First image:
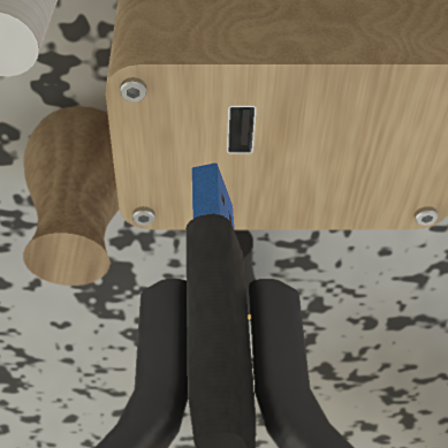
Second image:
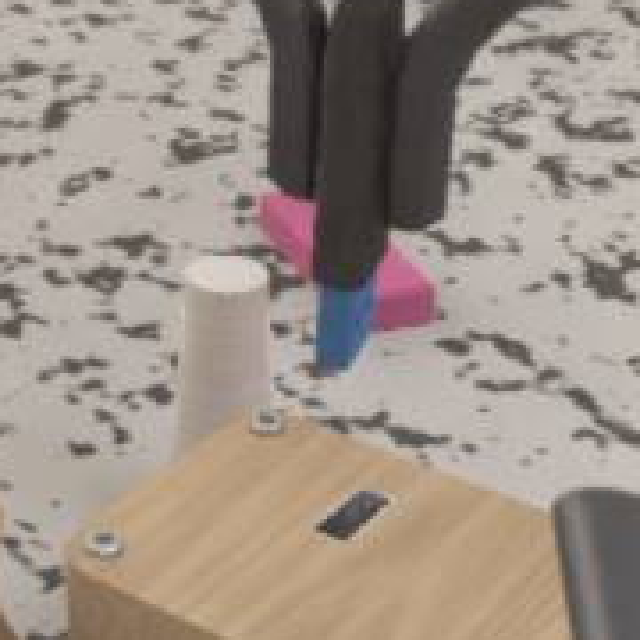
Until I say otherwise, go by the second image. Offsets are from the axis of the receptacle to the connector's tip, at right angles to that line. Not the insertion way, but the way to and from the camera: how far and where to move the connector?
7.6 mm closer to the camera

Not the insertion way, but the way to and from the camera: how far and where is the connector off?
7.6 mm too far from the camera

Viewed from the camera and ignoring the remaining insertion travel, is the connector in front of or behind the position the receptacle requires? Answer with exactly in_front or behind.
behind

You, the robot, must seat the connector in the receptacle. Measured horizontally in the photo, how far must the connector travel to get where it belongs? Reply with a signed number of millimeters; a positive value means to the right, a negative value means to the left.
+2.7 mm

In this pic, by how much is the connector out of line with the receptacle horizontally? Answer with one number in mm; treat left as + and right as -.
+2.7 mm

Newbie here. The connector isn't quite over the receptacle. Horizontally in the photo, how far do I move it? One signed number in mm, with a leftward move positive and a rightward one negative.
-2.7 mm

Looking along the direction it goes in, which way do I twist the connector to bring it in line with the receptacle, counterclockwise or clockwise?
Twist it 15° clockwise.

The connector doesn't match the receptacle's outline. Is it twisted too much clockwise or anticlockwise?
anticlockwise

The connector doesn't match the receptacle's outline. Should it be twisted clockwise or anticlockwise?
clockwise

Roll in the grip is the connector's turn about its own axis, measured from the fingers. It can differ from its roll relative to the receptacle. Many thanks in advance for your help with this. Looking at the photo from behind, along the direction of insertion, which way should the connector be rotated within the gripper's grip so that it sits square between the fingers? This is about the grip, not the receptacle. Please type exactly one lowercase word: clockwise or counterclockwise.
clockwise

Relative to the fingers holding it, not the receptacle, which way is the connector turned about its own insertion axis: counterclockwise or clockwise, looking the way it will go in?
Counterclockwise
